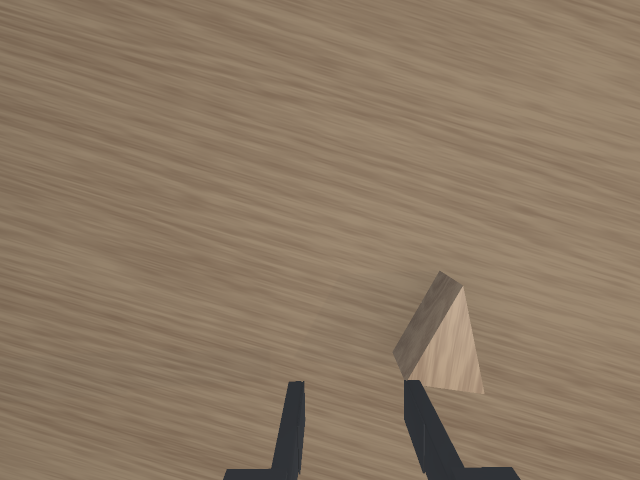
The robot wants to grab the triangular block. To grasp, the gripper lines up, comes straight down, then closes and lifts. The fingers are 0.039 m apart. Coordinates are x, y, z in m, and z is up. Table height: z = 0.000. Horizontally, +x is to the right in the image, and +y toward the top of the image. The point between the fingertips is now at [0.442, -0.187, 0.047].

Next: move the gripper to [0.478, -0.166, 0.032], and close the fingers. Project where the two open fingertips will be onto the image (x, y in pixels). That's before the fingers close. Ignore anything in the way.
[391, 336] and [483, 335]

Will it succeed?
Yes.
